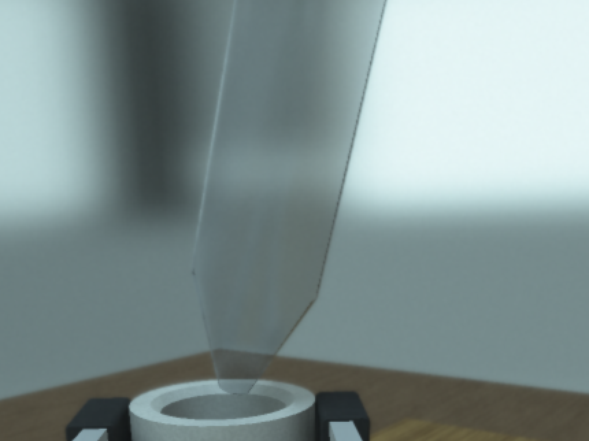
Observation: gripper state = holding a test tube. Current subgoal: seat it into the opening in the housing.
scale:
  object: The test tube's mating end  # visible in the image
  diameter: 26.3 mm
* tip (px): [234, 388]
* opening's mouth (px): [223, 399]
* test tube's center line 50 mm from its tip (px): [281, 147]
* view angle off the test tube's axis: 69°
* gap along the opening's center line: 2.8 mm
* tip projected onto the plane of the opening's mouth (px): [234, 401]
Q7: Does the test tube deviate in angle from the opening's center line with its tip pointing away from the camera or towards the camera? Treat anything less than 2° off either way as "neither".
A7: away
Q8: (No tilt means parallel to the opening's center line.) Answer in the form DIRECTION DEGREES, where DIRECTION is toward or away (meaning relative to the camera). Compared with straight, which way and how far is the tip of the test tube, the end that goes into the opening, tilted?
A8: away 8
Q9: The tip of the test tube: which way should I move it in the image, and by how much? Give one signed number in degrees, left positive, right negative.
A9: -13°
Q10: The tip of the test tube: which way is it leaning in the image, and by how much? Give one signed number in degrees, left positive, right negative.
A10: 13°
